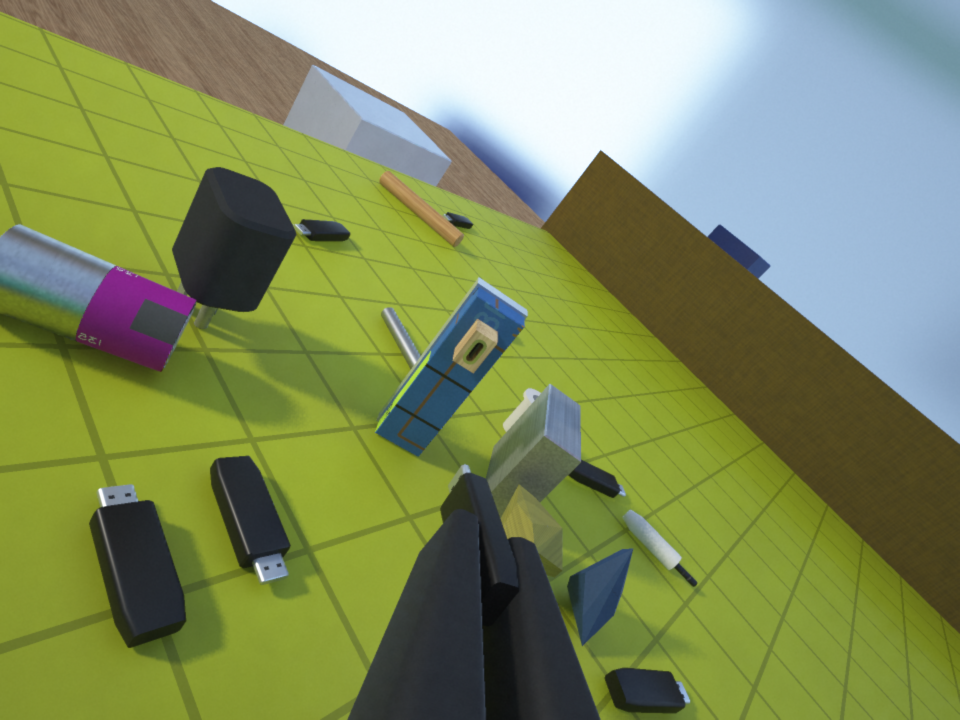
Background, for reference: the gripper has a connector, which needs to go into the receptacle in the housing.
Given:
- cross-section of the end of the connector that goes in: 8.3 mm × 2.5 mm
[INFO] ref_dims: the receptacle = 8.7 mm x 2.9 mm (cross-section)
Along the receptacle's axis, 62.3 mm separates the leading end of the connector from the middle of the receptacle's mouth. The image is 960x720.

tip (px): (458, 476)
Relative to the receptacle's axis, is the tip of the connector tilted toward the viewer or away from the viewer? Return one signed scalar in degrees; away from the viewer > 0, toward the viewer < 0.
4
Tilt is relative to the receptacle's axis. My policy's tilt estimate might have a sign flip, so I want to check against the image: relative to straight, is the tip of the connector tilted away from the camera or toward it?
The tip is tilted away from the camera.
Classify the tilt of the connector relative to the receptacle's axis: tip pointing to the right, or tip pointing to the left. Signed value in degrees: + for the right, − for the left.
-14
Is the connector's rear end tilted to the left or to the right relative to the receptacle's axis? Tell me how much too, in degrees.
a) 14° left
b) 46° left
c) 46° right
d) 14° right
d
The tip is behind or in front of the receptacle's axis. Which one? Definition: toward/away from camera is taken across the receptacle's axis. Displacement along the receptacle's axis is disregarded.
behind
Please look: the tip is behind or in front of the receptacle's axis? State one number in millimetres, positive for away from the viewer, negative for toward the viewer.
4
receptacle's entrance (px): (474, 352)
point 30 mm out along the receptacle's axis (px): (469, 397)
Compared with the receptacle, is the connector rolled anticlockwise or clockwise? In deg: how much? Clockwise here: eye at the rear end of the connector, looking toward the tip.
anticlockwise, 2°
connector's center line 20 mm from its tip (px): (473, 531)
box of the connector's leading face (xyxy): [447, 464, 469, 489]
